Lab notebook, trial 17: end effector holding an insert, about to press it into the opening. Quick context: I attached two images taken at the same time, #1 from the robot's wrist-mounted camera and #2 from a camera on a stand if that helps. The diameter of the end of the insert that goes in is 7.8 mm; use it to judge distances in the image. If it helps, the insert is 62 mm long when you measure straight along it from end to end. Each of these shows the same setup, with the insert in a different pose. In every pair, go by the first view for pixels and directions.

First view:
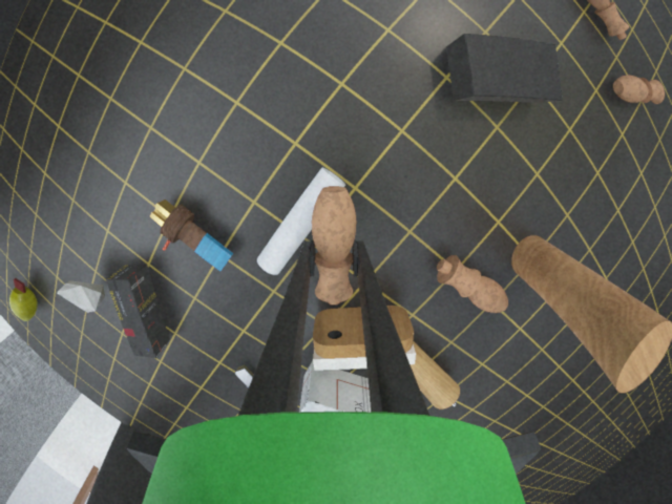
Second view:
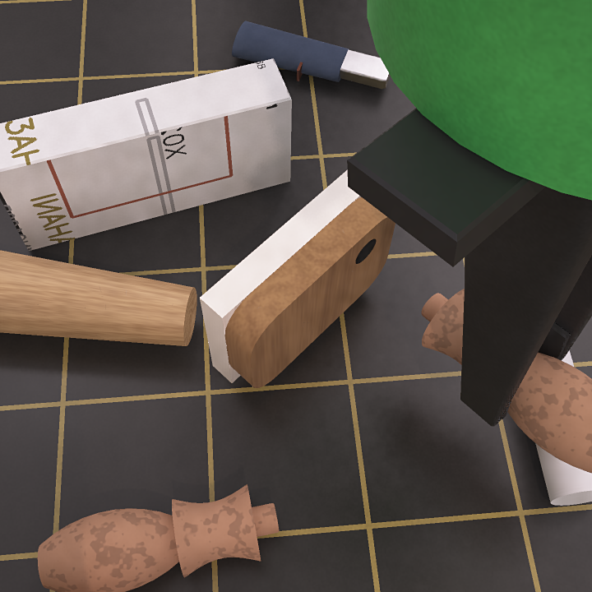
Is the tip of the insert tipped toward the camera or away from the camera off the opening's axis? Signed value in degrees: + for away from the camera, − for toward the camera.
7

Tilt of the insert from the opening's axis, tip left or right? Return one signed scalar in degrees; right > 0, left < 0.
-4

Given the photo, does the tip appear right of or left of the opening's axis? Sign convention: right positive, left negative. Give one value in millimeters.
1.1
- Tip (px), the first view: x=333, y=300
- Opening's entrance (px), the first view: x=334, y=334
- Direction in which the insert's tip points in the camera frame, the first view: [0.00, 0.88, 0.48]

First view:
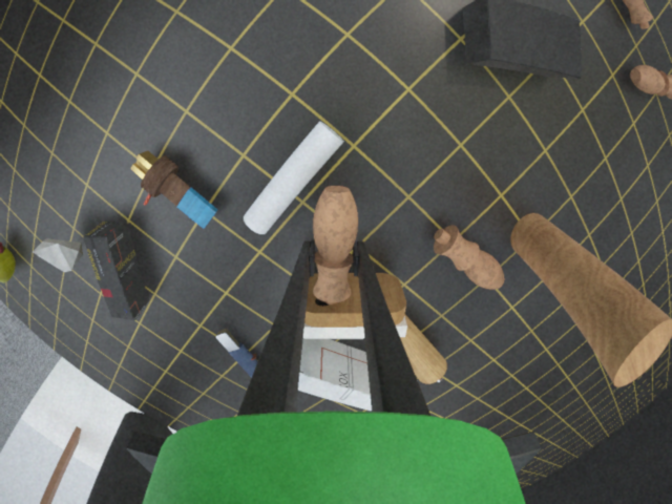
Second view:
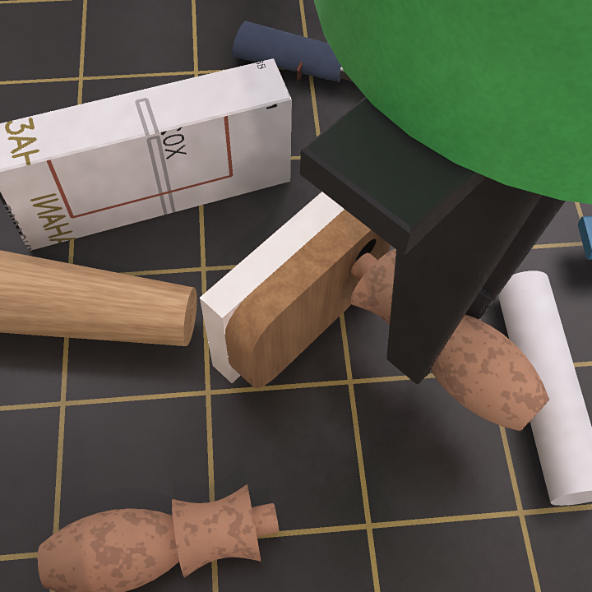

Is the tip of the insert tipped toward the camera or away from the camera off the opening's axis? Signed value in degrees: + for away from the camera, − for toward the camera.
0

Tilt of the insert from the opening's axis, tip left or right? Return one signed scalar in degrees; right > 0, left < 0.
-3

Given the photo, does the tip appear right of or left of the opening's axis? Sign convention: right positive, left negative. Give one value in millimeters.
4.8
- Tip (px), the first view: x=331, y=300
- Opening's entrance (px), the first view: x=322, y=301
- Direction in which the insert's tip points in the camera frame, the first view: [-0.04, 0.88, 0.48]

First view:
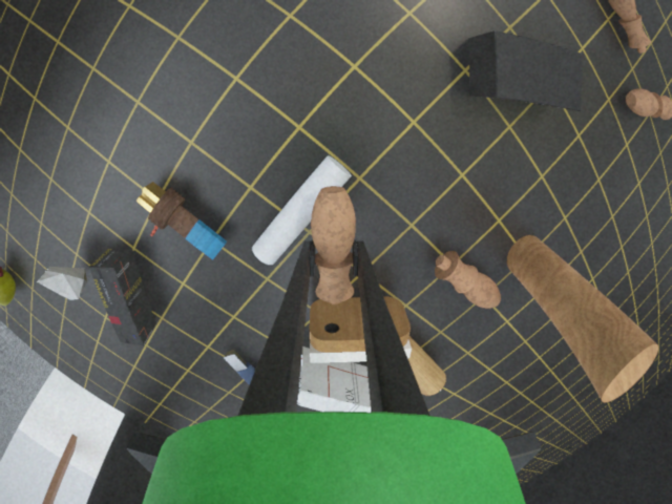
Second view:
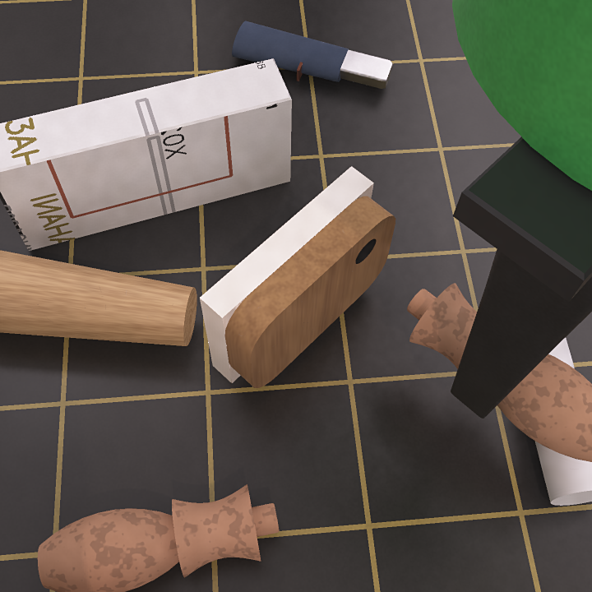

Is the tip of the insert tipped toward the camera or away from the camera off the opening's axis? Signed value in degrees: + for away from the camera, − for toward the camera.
1

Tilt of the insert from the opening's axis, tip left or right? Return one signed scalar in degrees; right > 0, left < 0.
1

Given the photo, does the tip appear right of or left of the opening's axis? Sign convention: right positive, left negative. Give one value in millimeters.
1.7
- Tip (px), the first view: x=334, y=299
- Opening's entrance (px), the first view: x=331, y=328
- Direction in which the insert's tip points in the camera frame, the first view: [0.02, 0.87, 0.49]

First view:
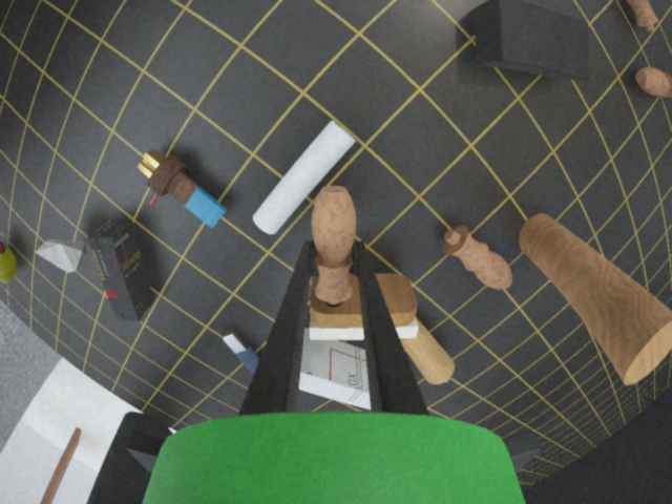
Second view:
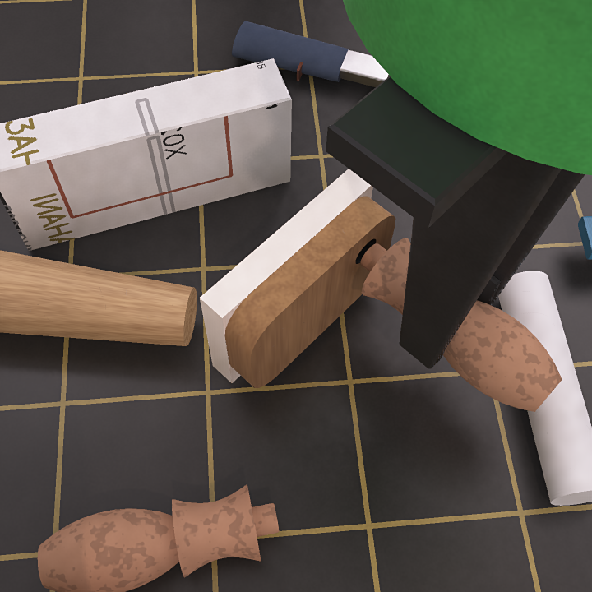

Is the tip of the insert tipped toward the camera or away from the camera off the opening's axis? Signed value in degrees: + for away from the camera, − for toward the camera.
0

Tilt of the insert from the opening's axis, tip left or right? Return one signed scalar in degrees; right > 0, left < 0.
0

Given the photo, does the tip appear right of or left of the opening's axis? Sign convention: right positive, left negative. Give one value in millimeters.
0.0
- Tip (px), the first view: x=333, y=300
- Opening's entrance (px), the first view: x=333, y=302
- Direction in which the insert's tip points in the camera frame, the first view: [0.00, 0.88, 0.48]
